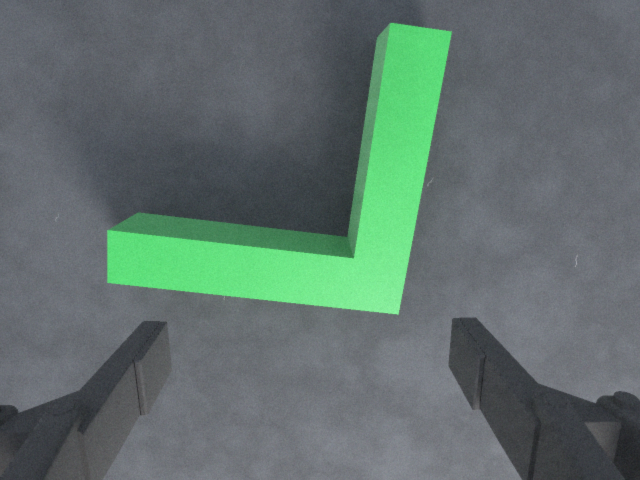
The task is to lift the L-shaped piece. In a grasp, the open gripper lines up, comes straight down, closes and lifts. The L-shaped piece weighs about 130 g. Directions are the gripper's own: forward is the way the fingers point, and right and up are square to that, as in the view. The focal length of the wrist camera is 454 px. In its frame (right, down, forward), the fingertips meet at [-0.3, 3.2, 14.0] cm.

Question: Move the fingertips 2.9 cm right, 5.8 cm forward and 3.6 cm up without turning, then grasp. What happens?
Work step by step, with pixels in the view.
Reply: Open fingertips: [276, 195] and [484, 194]
Their height above the table: 2.1 cm
Way in: clear.
The fingers overlap it by 1.2 cm from their tips.
Width at the pads: 2.3 cm
Once gripped, the pads press on it head-on.
Weight: about 130 g
Center of mass: [315, 215], 3.2 cm horizontally from the middle of where it's gripped
The pads can hold that.
Answer: It's held firmly, and lifts cleanly.

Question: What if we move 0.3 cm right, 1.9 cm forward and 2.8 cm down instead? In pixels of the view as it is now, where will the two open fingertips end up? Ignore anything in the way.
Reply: [199, 388] and [436, 384]

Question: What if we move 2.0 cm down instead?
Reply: [175, 402] and [445, 398]

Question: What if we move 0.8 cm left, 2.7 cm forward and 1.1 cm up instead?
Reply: [167, 281] and [408, 279]

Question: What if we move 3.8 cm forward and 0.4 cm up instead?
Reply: [198, 288] and [421, 285]
